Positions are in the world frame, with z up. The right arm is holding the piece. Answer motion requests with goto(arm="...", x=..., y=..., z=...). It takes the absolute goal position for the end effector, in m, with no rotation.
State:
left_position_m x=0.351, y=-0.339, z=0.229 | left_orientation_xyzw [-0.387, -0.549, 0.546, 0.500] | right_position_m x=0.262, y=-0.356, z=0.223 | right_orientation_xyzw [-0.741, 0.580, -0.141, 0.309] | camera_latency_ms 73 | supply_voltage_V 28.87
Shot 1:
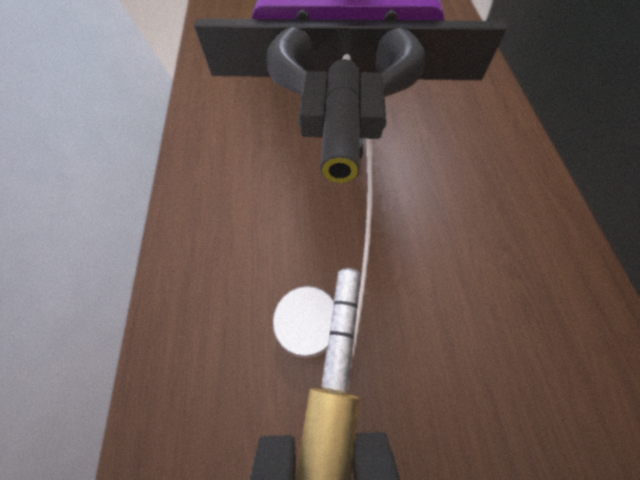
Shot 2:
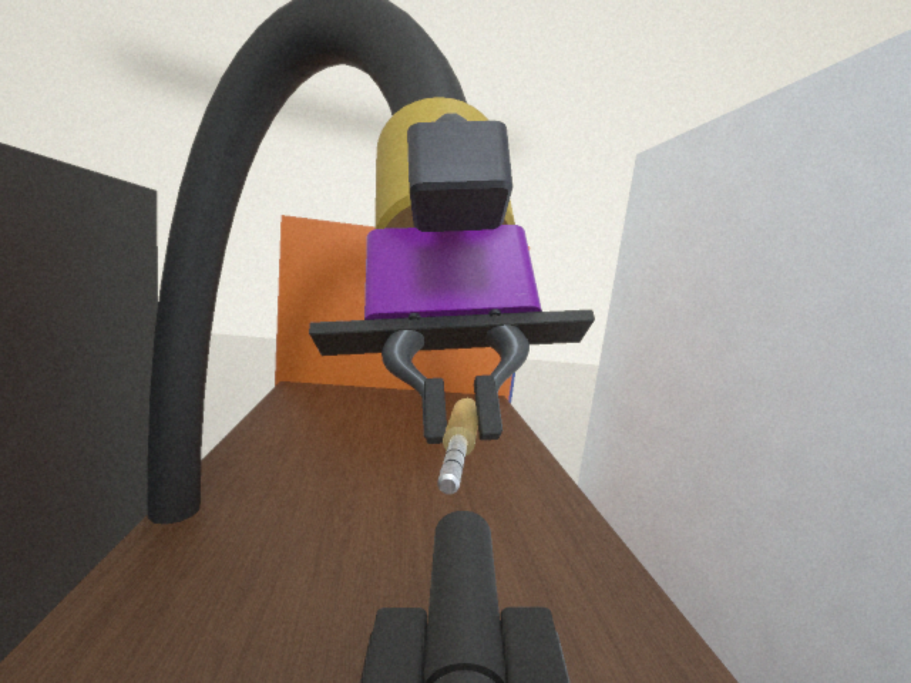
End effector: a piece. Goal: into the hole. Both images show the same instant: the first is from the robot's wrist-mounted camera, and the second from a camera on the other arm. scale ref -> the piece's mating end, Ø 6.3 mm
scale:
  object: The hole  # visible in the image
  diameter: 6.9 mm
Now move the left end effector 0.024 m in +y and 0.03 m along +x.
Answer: goto(arm="left", x=0.381, y=-0.315, z=0.229)
